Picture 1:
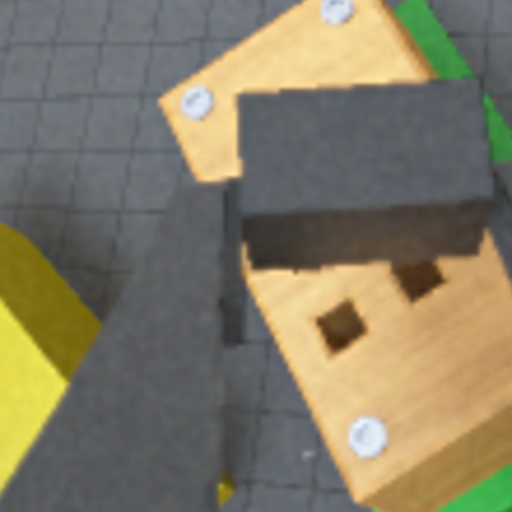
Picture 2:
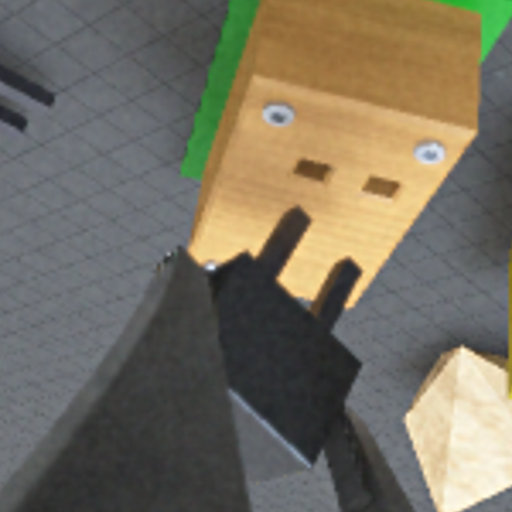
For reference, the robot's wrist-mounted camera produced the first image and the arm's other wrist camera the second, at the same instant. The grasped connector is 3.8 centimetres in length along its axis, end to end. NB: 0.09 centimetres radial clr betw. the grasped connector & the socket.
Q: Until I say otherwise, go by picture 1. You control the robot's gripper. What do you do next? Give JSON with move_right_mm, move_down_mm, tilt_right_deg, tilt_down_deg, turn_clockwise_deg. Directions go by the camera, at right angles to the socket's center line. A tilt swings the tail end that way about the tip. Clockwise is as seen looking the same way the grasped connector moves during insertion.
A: {"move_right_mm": -1.0, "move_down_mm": 2.7, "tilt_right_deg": -21, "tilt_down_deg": 1, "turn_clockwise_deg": -24}
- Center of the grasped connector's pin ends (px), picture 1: (355, 255)
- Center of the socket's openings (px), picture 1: (378, 299)
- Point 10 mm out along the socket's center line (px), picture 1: (351, 280)
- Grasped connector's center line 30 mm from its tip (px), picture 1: (362, 170)
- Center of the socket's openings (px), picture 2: (346, 181)
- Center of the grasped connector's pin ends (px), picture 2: (323, 242)
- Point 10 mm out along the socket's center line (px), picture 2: (340, 232)
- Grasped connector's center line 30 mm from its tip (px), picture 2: (245, 378)
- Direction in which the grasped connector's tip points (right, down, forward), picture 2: [0.43, -0.62, 0.66]
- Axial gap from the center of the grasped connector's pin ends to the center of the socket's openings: 11.2 mm
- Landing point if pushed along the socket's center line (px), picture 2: (330, 184)
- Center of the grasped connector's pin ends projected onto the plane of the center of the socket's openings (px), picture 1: (384, 277)
